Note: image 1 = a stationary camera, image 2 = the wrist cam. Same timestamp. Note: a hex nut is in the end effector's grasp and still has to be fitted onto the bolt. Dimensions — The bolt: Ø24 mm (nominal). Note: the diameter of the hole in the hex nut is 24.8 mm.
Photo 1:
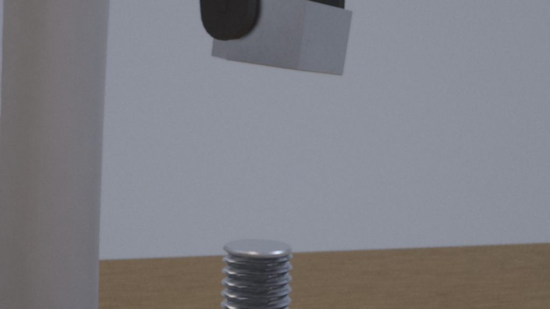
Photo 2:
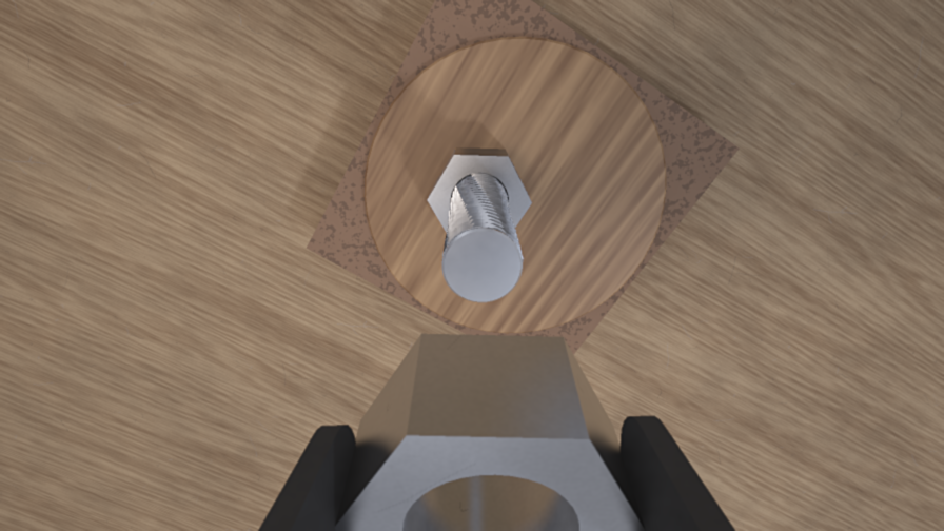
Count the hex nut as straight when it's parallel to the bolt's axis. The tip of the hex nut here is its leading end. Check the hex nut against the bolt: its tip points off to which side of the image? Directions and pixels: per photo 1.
Left

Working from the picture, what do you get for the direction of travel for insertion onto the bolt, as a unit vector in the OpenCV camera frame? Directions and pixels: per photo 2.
[0.00, -0.37, 0.93]

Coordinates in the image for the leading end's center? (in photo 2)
(487, 421)

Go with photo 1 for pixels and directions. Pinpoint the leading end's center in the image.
(275, 65)

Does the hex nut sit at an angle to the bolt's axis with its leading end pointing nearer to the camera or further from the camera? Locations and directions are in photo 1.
Further

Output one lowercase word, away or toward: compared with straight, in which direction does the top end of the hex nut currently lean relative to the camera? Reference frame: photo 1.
toward

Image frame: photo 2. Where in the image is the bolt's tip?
(482, 267)

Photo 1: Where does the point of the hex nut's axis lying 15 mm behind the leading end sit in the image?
(282, 19)

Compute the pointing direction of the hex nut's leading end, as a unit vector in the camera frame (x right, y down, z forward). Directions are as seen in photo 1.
[-0.14, 0.98, 0.15]

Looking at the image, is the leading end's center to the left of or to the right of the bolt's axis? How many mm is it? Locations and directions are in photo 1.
3.8 mm right

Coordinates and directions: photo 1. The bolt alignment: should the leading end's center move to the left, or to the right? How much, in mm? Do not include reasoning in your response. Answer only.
3.8 mm left

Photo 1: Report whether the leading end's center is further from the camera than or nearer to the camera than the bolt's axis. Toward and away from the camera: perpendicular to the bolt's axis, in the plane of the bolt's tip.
Nearer

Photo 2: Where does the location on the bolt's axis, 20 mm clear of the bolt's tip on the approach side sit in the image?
(483, 297)

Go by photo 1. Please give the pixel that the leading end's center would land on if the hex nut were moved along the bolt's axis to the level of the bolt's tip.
(269, 247)

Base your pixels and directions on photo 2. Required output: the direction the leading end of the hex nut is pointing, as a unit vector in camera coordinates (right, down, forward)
[0.00, -0.49, 0.87]

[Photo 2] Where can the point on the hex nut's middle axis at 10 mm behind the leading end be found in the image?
(488, 469)

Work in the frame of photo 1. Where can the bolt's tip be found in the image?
(257, 245)

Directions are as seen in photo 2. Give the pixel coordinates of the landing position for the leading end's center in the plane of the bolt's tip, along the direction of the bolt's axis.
(482, 283)

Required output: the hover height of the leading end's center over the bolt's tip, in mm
60.0

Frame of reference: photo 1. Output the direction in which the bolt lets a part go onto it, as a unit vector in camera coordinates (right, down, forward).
[-0.03, 1.00, 0.06]

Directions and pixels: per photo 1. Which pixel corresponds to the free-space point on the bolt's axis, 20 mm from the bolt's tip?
(259, 186)
